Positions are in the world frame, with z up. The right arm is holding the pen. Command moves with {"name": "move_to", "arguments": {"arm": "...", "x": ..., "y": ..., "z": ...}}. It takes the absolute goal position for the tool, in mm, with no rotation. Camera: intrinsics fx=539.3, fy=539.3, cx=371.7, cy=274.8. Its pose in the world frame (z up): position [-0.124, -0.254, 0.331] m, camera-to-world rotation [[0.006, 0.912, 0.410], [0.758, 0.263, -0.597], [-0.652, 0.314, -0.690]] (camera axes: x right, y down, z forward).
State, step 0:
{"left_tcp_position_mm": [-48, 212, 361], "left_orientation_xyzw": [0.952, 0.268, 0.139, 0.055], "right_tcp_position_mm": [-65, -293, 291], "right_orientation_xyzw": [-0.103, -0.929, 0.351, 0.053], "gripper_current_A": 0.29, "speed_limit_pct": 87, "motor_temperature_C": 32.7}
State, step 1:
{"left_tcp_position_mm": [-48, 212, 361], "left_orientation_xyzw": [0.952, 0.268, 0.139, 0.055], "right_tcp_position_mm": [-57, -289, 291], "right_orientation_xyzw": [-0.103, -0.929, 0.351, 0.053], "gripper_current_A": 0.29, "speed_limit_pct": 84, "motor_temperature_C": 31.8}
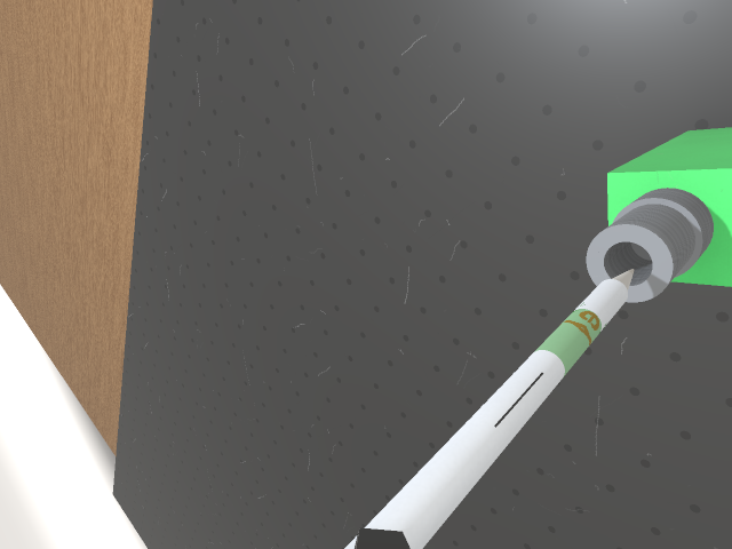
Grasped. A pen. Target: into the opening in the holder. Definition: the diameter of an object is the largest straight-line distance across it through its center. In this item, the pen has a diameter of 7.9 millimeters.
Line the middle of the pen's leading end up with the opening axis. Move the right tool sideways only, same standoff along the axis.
{"name": "move_to", "arguments": {"arm": "right", "x": -56, "y": -292, "z": 291}}
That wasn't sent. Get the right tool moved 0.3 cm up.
{"name": "move_to", "arguments": {"arm": "right", "x": -57, "y": -289, "z": 294}}
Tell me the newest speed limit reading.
84%
